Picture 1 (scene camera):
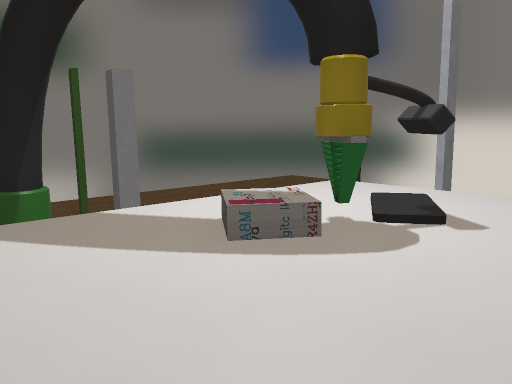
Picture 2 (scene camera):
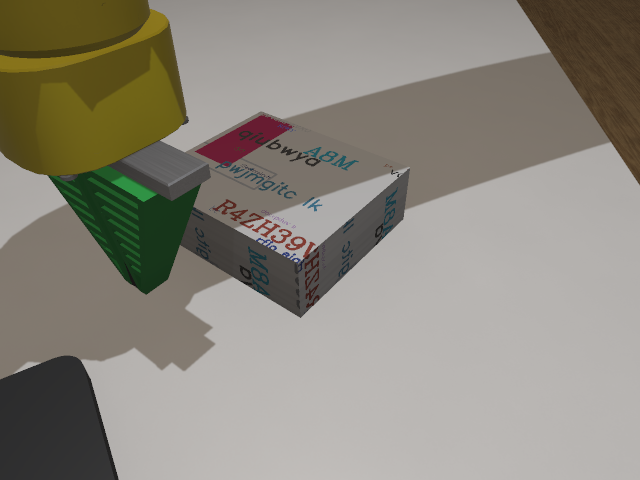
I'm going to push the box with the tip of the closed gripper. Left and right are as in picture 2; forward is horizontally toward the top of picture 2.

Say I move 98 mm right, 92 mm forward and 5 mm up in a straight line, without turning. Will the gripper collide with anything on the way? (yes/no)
yes
